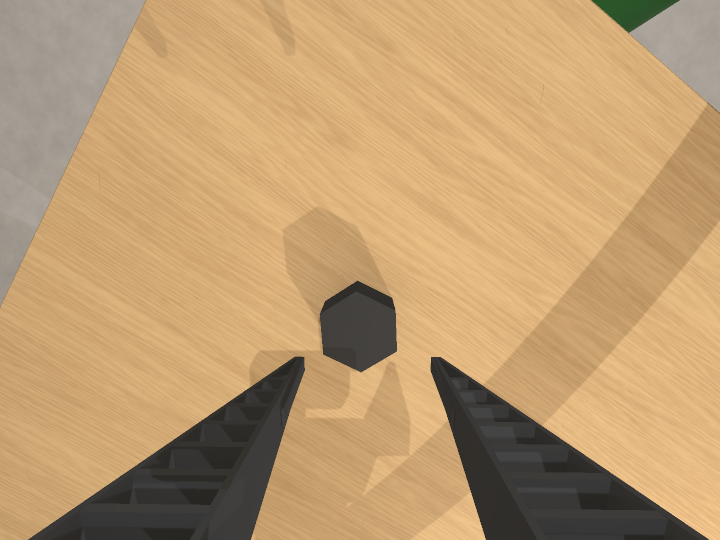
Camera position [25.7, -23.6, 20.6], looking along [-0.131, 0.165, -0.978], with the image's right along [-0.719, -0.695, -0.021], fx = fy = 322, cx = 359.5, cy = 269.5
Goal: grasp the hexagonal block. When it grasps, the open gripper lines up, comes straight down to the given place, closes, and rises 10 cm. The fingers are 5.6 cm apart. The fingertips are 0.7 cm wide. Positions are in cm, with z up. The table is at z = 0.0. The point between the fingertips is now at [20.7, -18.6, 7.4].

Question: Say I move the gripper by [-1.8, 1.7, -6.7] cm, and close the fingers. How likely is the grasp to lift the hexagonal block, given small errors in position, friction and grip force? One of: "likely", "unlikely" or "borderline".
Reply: unlikely

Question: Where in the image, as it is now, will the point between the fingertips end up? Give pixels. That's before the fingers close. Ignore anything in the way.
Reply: [368, 348]
